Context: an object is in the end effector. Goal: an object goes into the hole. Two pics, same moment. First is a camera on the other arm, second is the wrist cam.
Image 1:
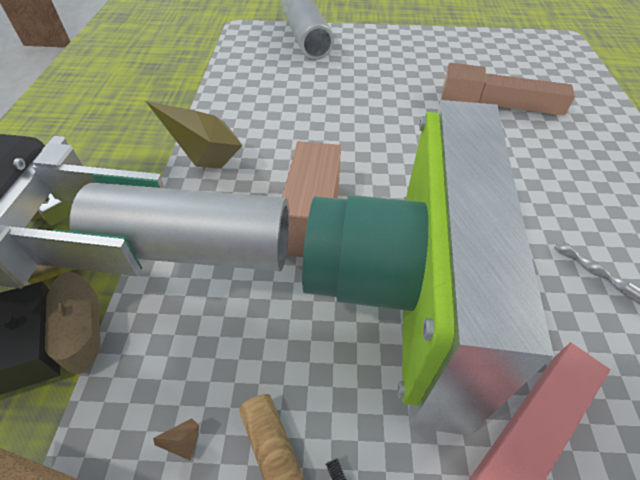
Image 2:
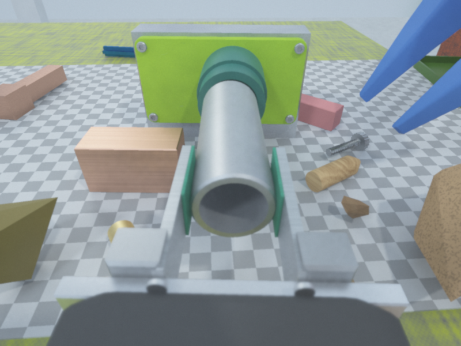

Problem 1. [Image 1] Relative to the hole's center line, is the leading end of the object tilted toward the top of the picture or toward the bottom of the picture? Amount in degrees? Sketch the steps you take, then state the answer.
Leading end at (283, 234)
50 mm back along its center line: (167, 225)
If it were straight, that would be at (168, 222)
The difference has a component of 3.1 px toward the bottom of the picture
At about 2.35 px/mm, that's 3.1 / 2.35 = 1.3 mm
Its tail end leans asin(1.3 / 50) = 1° that way, so its leading end points toward the top of the picture
Answer: 1° up
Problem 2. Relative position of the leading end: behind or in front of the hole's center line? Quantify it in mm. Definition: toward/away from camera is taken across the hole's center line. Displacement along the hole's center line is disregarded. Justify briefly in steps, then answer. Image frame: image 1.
Image 1: leading end at (283, 234), hole at (310, 244)
Image 2: leading end at (230, 107), hole at (231, 105)
Let g be the gap along the axis, d the offset away from image 1's camera, and s the offset downward in image 1
s ≈ -3.0 mm
In image 1 it looks 11.4 mm out along the axis: 0.99 g - 0.1 d = 11.4
In image 2 it looks 1.1 mm out along the axis: 0.42 g + 0.72 d + 0.55 s = 1.1
Solving: g = 11.2 mm, d = -2.7 mm
Answer: 2.7 mm in front
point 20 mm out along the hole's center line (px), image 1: (263, 239)
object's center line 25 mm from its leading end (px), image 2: (230, 128)
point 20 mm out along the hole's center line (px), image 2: (230, 120)
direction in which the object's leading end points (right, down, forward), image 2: [-0.02, -0.61, 0.79]
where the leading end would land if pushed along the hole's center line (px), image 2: (230, 99)
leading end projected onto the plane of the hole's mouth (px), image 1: (310, 237)
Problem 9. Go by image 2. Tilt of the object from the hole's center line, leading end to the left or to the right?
left
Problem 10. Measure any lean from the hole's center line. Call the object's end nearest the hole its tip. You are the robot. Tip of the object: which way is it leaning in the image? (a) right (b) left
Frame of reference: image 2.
b
